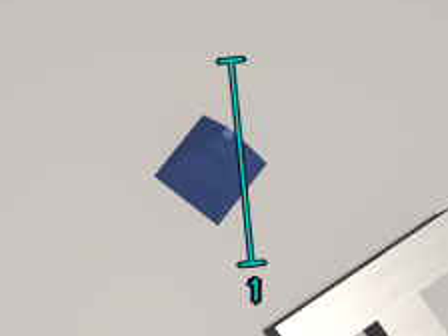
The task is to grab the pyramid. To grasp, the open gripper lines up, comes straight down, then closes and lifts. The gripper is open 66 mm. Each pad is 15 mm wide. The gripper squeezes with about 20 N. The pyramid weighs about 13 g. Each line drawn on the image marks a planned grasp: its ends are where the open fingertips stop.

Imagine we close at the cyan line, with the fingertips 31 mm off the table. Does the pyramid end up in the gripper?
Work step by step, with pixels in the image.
Open fingertips: [231, 60] and [251, 263]
Way in: clear.
The fingers overlap it by 18 mm from their tips.
They meet a corner or a slope.
That's too steep for friction to hold.
Answer: No
